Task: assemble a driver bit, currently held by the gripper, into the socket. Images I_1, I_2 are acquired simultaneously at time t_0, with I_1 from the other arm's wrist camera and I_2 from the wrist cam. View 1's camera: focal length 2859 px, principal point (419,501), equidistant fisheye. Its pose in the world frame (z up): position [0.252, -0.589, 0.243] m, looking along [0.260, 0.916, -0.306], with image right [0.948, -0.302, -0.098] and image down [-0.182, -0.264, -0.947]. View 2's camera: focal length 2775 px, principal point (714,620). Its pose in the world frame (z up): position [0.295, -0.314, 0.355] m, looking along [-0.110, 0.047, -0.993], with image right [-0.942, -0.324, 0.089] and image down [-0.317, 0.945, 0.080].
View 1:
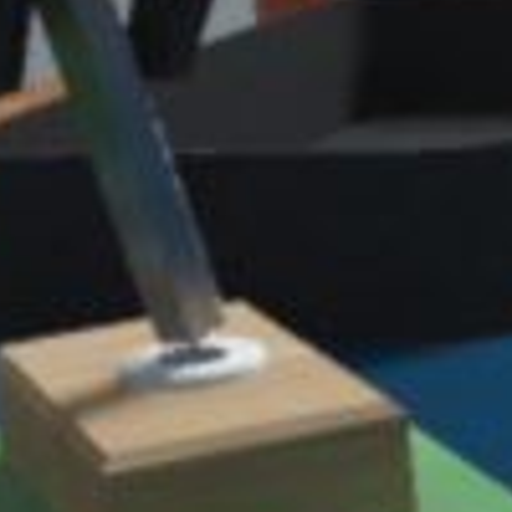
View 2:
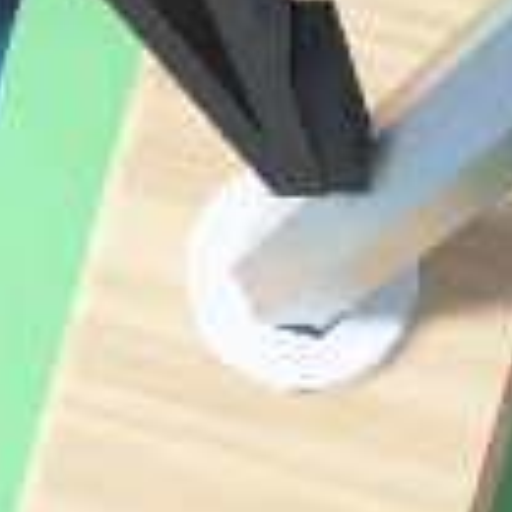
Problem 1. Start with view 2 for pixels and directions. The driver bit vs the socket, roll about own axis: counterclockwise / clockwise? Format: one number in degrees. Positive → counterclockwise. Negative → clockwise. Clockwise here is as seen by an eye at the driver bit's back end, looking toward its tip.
17
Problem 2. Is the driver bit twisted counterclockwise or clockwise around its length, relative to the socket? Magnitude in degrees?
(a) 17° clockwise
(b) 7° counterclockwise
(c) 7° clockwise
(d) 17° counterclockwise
d
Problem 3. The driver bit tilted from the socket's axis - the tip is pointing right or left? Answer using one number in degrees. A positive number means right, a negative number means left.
-19
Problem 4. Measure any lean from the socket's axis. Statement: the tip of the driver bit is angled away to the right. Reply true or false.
false
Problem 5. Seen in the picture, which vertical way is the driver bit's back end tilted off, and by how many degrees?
Up, 10°
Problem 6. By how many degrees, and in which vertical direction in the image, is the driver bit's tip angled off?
10° down
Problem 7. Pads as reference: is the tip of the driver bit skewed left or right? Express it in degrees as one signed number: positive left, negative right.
24
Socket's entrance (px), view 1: (189,356)
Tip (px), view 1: (191,327)
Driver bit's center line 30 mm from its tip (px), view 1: (100,73)
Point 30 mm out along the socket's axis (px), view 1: (153,60)
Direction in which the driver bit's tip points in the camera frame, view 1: [0.24, 0.76, 0.60]
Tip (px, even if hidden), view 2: (288,273)
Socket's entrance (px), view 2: (302,273)
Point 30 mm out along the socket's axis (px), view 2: (270,249)
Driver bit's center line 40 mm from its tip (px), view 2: (497,100)
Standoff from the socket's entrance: 2.9 mm
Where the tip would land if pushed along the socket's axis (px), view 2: (291,275)
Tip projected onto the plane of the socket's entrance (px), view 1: (194,354)
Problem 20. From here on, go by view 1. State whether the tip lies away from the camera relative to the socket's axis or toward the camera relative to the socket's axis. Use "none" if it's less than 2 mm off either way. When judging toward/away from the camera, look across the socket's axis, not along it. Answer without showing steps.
none
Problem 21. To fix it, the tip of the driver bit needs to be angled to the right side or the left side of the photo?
It needs to be angled to the left side.
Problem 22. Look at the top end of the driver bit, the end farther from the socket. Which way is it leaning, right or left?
Left
